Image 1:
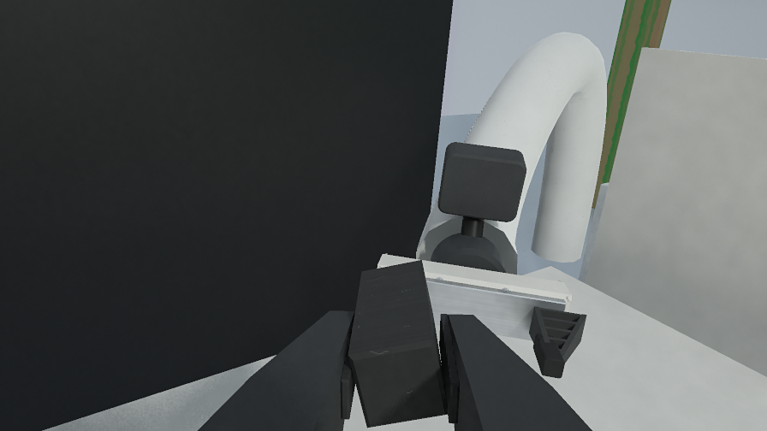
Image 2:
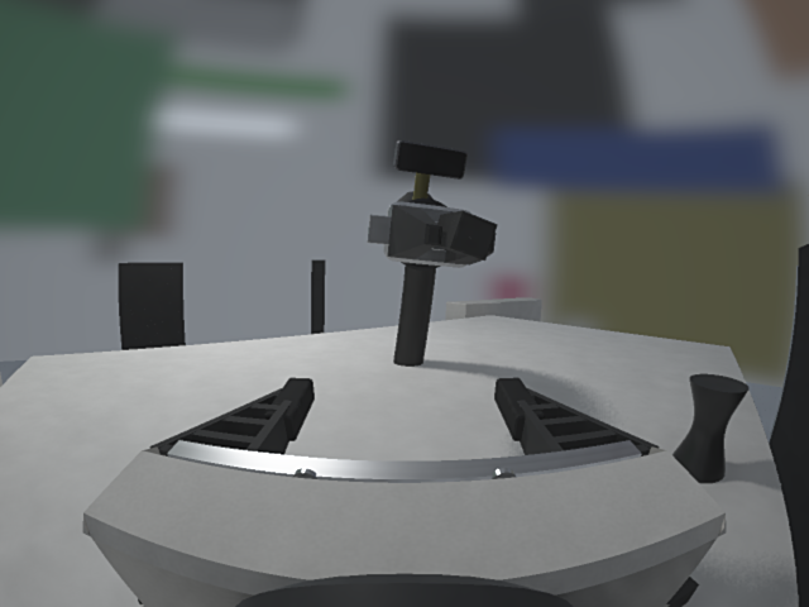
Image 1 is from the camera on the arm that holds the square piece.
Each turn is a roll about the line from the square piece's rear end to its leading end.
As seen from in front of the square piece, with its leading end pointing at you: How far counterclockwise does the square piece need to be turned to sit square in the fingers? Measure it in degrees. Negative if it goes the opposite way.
+13
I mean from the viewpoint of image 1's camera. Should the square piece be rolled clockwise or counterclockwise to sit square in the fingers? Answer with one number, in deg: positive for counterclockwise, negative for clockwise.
-13
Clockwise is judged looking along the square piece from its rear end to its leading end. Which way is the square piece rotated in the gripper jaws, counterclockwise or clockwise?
Counterclockwise
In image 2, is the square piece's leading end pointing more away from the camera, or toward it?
Toward
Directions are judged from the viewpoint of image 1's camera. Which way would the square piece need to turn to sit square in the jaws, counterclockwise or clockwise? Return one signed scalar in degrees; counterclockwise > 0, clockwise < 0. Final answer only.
-13
